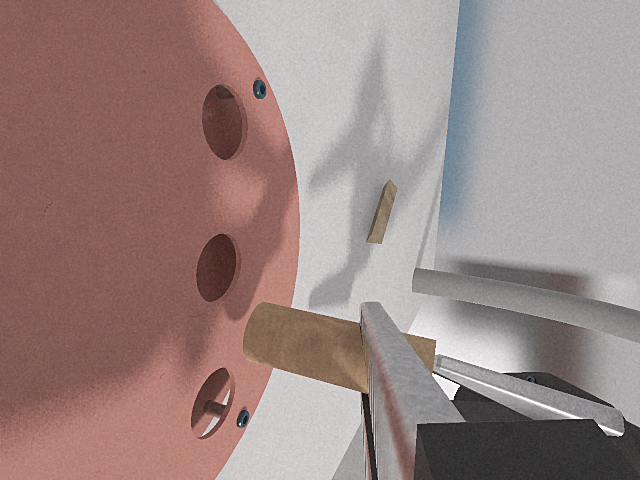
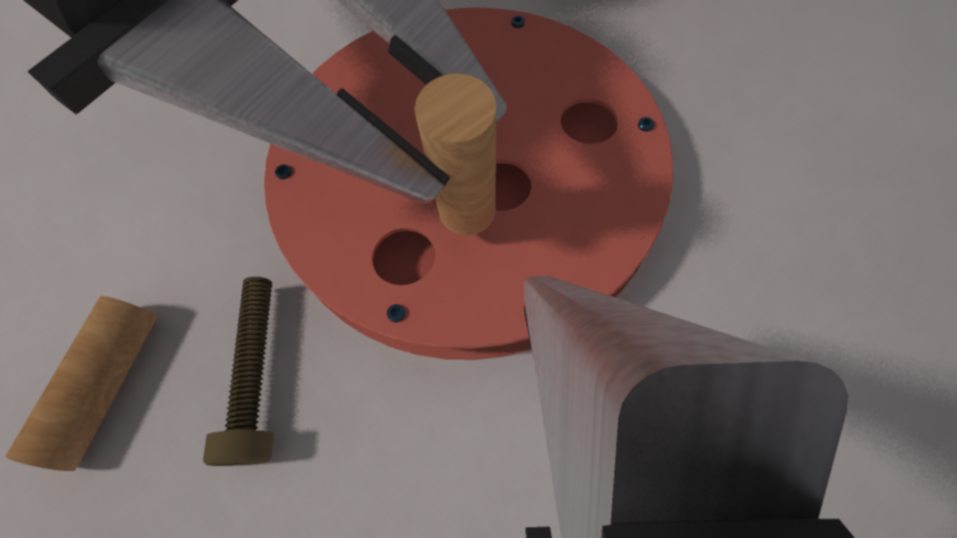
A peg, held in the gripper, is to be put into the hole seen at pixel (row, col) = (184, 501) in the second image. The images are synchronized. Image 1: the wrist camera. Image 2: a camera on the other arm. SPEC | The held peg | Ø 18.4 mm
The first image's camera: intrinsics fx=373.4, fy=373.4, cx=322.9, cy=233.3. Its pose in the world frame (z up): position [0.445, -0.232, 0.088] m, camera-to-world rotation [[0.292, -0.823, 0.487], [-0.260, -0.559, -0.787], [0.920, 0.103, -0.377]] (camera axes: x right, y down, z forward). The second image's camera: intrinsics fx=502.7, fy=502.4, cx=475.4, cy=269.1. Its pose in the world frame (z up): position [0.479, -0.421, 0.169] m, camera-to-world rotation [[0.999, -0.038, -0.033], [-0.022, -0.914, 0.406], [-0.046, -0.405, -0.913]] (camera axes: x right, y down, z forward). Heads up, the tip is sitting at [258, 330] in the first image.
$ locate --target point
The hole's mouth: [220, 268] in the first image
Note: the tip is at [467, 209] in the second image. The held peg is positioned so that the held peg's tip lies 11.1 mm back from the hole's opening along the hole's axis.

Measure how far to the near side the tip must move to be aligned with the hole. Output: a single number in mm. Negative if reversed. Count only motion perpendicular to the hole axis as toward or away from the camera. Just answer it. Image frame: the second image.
-16.0
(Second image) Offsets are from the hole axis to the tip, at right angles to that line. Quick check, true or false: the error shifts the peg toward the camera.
True
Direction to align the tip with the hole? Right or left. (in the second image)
Right
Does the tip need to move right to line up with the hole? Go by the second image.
Yes
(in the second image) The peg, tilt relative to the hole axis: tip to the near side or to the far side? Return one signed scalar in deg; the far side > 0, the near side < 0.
5
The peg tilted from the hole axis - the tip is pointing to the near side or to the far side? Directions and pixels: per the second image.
Far side
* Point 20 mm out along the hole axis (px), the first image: [277, 277]
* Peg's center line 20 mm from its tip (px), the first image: [317, 345]
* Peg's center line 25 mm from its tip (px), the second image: [462, 170]
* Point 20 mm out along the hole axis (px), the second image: [501, 149]
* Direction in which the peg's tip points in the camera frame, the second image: [0.03, 0.32, 0.95]
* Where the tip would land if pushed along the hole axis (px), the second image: [469, 225]
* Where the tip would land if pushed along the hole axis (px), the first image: [228, 324]
